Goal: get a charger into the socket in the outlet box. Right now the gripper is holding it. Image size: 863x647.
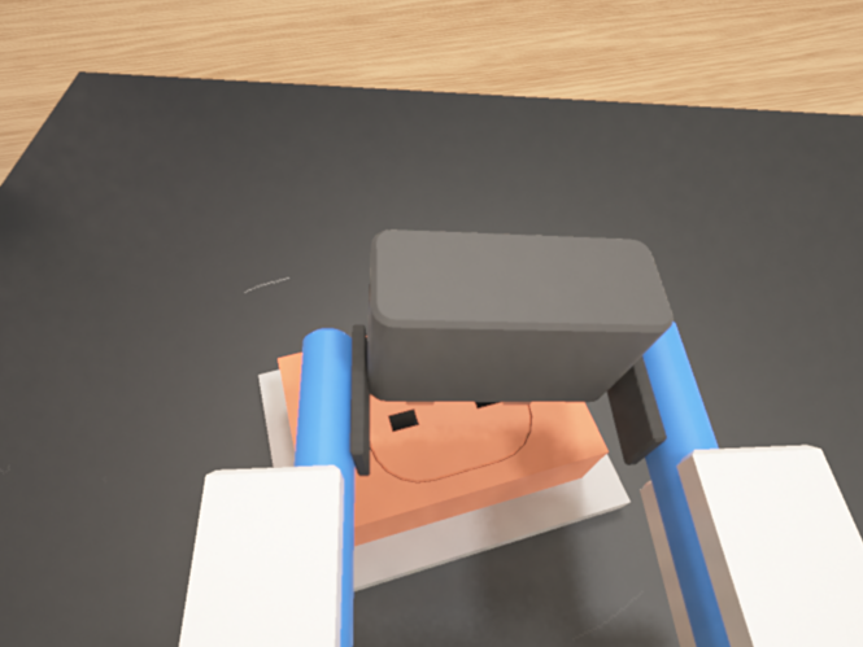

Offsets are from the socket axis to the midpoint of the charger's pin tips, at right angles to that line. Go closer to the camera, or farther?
Farther.

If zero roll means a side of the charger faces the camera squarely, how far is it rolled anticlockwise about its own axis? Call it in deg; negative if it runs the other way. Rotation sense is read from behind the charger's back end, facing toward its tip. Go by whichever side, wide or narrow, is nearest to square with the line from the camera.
27

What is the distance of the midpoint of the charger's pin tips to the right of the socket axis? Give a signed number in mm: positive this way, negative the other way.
4.6

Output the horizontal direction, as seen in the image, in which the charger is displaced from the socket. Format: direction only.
right

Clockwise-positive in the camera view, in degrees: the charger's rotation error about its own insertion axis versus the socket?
14°

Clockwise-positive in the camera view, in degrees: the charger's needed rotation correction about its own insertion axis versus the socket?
-14°

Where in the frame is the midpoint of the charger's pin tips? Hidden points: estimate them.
(467, 397)

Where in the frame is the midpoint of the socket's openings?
(445, 408)

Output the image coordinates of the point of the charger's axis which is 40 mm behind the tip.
(515, 291)

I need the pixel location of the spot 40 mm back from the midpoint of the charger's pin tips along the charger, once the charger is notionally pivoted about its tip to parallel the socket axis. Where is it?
(489, 290)

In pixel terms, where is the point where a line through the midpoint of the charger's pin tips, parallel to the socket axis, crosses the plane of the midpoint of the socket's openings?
(462, 419)
